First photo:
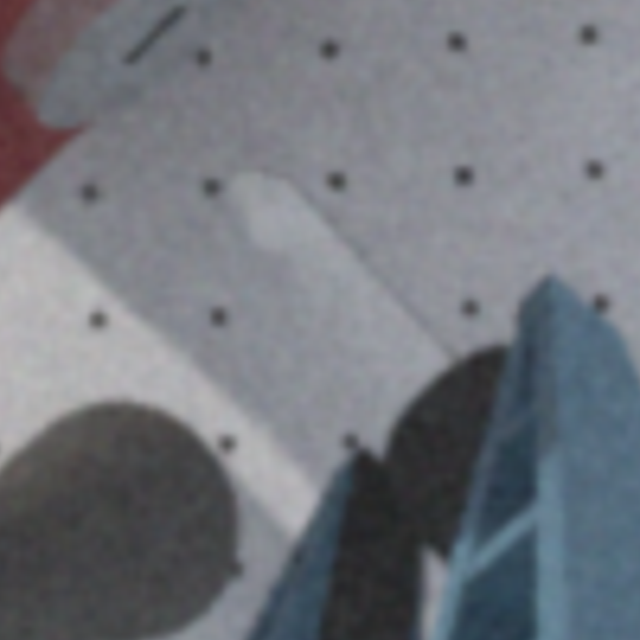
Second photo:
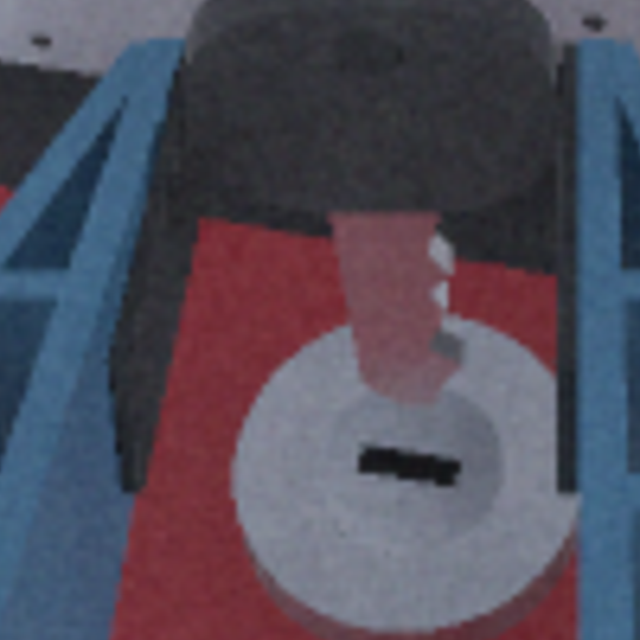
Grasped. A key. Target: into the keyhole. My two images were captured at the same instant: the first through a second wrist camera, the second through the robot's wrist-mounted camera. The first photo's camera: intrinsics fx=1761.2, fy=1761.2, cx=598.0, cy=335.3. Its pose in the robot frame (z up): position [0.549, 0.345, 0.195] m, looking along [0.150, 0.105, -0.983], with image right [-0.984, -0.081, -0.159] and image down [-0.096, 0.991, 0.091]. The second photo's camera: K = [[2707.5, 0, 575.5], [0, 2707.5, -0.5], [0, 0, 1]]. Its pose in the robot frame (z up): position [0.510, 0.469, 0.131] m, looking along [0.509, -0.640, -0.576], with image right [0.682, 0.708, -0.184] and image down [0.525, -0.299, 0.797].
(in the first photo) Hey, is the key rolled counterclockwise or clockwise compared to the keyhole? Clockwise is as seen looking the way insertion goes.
Counterclockwise
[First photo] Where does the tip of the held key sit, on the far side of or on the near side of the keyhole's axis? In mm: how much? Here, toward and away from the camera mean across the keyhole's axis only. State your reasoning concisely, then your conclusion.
The first photo: tip at (241,177), keyhole at (154,35)
The second photo: tip at (419,393), keyhole at (409,466)
Let g be the gap along the axis, d the offset away from the first photo's camera, and s the offset to the right in the first photo
s ≈ -2.2 mm
In the first photo it looks 13.0 mm out along the axis: 0.95 g + 0.32 d = 13.0
In the second photo it looks 4.2 mm out along the axis: 0.44 g + 0.74 d + 0.5 s = 4.2
Solving: g = 14.1 mm, d = -1.2 mm
So: Near side, 1.2 mm
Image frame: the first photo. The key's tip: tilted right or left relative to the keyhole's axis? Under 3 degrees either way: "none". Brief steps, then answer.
Tip at (241,177)
20 mm back along its center line: (404,357)
If it were straight, that would be at (400,361)
The difference has a component of 5.9 px right
At about 12.3 px/mm, that's 5.9 / 12.3 = 0.5 mm
Its rear end leans asin(0.5 / 20) = 1° that way, so its tip points left
So: none
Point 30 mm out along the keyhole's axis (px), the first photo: (389,306)
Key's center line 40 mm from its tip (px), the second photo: (360,8)
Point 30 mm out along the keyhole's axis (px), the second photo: (380,230)
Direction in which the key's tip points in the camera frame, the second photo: [0.03, 0.59, 0.80]
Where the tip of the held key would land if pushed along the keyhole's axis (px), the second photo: (430,494)
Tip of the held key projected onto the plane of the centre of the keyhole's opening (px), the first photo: (130,48)
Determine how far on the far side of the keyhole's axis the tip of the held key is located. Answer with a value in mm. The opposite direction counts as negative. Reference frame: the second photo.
-2.2
